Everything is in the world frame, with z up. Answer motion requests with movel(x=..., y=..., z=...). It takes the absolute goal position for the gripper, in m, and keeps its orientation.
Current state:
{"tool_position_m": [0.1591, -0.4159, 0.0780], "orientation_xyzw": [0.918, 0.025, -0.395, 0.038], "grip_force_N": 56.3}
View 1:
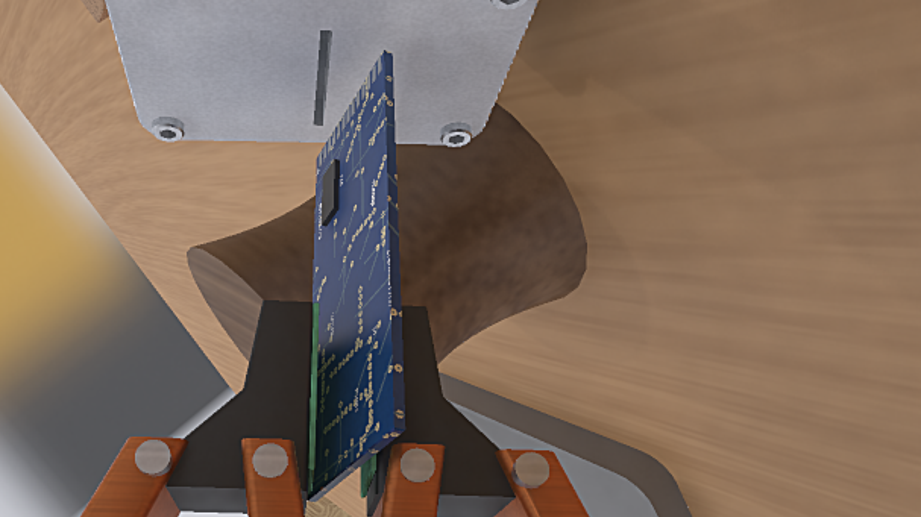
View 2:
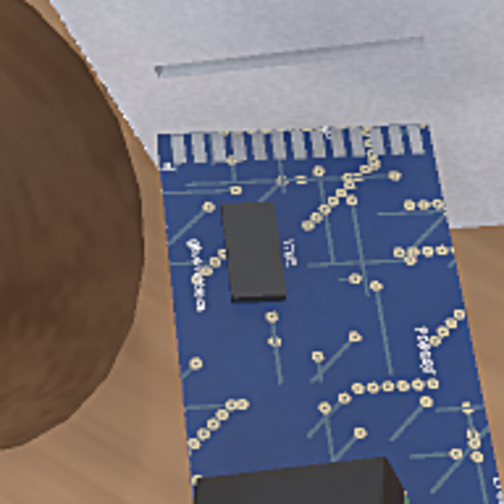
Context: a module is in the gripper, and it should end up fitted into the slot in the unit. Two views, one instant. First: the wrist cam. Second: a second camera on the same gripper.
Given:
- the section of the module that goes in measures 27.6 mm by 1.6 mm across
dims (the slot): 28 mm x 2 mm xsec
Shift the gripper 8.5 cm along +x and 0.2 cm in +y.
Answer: movel(x=0.2441, y=-0.4139, z=0.0780)
